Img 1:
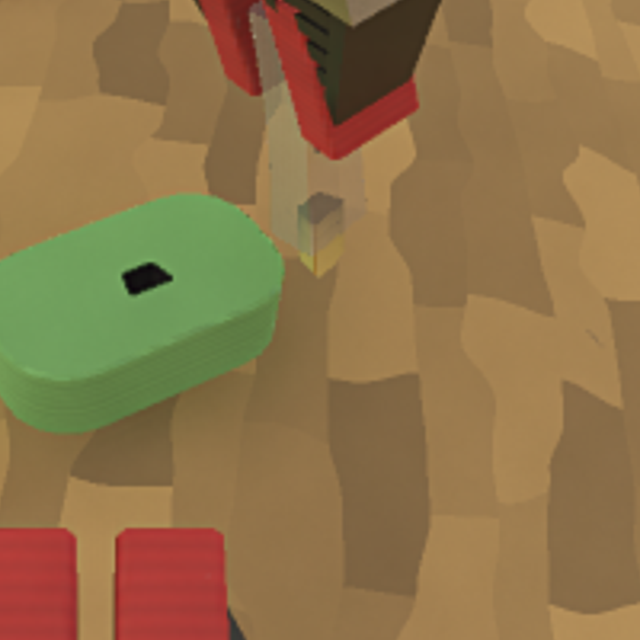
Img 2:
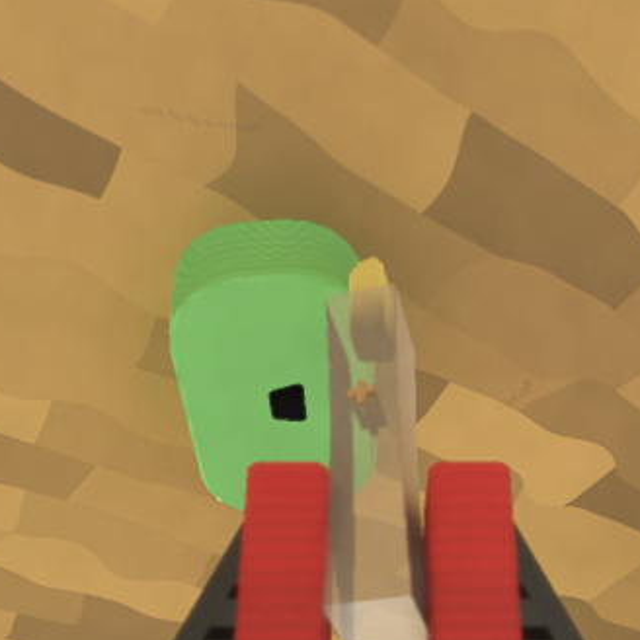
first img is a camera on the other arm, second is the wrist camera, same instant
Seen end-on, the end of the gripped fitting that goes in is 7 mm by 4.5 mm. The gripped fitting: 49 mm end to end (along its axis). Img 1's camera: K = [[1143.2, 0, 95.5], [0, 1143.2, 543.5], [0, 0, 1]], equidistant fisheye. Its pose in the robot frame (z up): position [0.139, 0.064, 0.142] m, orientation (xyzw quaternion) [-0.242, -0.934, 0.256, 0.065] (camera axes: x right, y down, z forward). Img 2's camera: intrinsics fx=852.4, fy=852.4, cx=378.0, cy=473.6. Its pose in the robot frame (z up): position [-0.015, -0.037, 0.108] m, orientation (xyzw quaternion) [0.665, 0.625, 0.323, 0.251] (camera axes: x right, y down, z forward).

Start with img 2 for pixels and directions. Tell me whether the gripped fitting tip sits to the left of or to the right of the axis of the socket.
Right
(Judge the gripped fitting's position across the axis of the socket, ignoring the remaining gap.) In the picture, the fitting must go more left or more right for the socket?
More left
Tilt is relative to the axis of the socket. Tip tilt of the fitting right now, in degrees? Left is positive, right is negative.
-5°
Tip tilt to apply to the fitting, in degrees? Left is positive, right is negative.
+5°
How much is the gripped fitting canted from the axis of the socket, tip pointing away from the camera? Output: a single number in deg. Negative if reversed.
-9
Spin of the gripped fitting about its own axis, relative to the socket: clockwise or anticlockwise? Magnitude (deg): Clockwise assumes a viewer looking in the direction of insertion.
13 degrees anticlockwise
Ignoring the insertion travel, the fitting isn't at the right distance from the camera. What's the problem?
It's too close to the camera.
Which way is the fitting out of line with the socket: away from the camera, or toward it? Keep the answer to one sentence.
It is out of line toward the camera.
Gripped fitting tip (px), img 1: [320, 267]
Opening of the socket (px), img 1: [144, 277]
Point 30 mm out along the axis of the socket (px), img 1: [151, 126]
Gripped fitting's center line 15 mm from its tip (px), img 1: [317, 196]
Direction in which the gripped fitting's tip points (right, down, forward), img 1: [0.18, 0.50, 0.85]
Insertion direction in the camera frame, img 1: [0.00, 0.51, 0.86]
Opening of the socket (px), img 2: [287, 404]
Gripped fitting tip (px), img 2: [369, 269]
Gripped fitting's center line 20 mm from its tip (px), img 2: [373, 391]
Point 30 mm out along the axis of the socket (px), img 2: [298, 565]
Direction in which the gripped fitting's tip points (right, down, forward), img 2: [-0.03, -0.83, 0.55]
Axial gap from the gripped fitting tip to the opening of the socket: 2.2 mm
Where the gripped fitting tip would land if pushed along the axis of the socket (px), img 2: [368, 259]
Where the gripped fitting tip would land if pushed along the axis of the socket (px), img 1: [318, 277]
